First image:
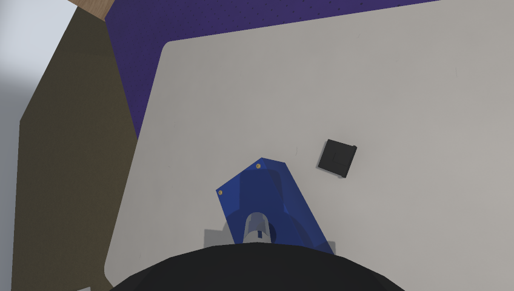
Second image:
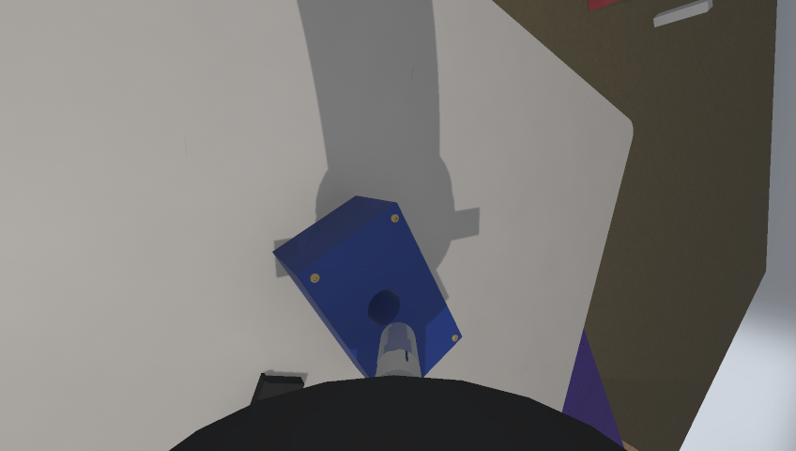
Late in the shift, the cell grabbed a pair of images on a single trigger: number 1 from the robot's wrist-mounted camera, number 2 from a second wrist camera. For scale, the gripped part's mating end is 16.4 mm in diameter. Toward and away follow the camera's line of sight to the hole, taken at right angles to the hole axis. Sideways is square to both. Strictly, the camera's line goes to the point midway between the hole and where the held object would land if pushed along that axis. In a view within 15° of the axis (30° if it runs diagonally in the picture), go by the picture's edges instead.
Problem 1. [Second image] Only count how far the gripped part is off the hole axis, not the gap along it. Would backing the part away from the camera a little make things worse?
Yes
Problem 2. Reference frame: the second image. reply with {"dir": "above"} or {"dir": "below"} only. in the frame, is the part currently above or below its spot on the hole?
{"dir": "below"}
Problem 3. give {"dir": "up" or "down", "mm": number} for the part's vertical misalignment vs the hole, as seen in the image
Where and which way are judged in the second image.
{"dir": "down", "mm": 7.9}
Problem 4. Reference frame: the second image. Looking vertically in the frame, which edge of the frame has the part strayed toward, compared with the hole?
The bottom edge
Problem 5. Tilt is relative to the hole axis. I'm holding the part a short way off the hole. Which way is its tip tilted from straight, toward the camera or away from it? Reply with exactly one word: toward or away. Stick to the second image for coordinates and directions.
away
